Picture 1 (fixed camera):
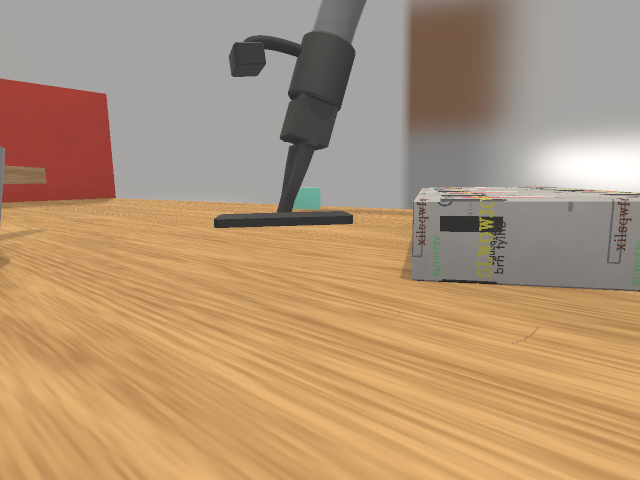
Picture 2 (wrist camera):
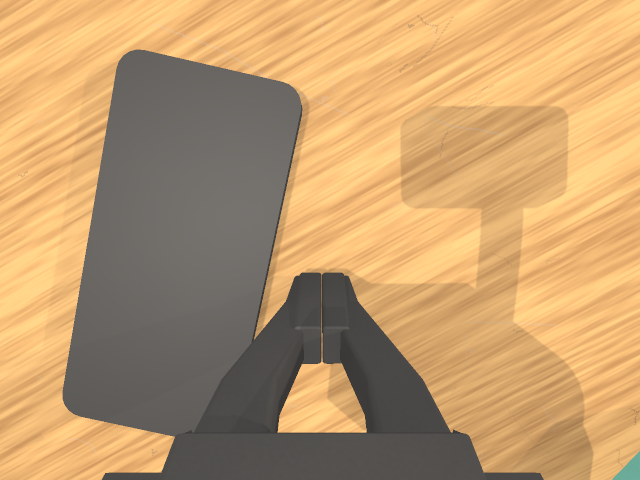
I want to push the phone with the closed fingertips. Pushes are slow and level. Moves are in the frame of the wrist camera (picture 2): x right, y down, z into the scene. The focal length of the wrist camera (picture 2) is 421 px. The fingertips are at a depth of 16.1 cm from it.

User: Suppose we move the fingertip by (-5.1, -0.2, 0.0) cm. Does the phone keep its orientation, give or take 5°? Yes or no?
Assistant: No

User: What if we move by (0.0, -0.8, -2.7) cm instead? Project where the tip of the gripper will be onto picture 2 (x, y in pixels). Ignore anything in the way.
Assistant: (322, 273)

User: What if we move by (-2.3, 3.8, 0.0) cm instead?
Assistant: (260, 386)
